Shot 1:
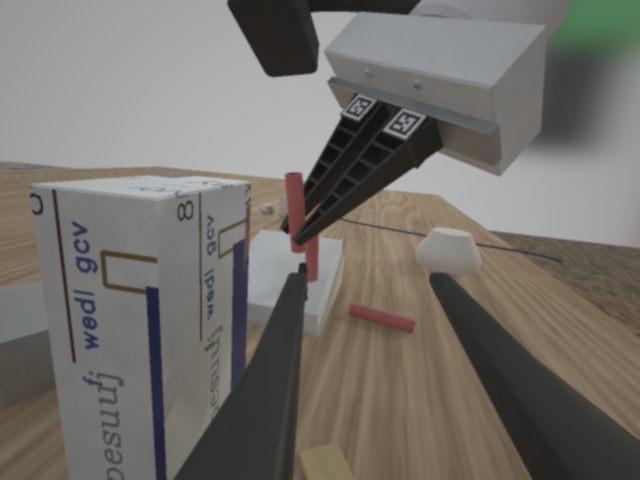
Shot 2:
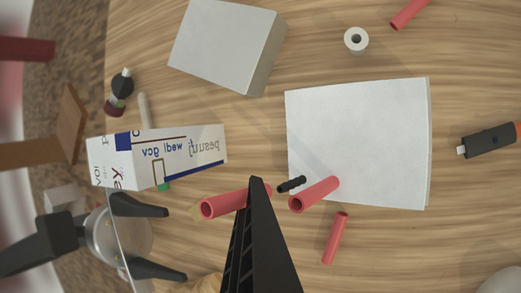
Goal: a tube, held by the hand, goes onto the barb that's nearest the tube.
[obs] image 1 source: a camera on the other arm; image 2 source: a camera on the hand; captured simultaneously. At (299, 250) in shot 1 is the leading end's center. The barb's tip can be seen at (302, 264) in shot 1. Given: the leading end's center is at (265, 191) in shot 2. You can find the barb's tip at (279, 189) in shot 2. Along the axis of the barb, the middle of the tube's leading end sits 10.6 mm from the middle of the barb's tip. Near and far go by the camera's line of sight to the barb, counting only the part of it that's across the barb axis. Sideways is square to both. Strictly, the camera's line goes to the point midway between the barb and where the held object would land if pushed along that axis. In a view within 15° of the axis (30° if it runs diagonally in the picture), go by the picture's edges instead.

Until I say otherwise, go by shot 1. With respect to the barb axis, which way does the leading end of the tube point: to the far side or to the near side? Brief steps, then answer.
If it were straight, the tube would be seen about 58° from end-on
It's seen about 64° from end-on
Its tail end leans 64 - 58 = 6° to the far side, so its leading end points to the near side
Final answer: near side

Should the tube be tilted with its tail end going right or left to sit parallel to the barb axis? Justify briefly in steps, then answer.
Leading end at (299, 250)
30 mm back along its center line: (295, 198)
If it were straight, that would be at (298, 200)
The difference has a component of 3.3 px left
At about 1.94 px/mm, that's 3.3 / 1.94 = 1.7 mm
Its tail end leans asin(1.7 / 30) = 3° that way, so its leading end points right
Final answer: right

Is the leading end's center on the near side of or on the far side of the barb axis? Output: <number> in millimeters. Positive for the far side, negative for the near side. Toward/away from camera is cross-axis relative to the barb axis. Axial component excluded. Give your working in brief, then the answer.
Shot 1: leading end at (299, 250), barb at (302, 264)
Shot 2: leading end at (265, 191), barb at (279, 189)
Let g be the gap along the axis, d the offset away from shot 1's camera, and s the offset to the right in shot 1
s ≈ -2.0 mm
In shot 1 it looks 8.1 mm out along the axis: 0.82 g + 0.57 d = 8.1
In shot 2 it looks 7.3 mm out along the axis: 0.63 g - 0.76 d + 0.13 s = 7.3
Solving: g = 10.7 mm, d = -1.1 mm
Final answer: -1.1
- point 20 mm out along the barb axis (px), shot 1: (302, 234)
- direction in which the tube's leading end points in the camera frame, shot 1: [0.04, 0.91, 0.42]
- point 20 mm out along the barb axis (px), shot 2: (256, 199)
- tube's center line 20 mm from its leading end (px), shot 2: (242, 198)
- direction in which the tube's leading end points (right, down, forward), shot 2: [0.58, -0.03, 0.81]
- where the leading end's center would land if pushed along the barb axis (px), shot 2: (277, 186)
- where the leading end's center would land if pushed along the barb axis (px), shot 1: (299, 265)
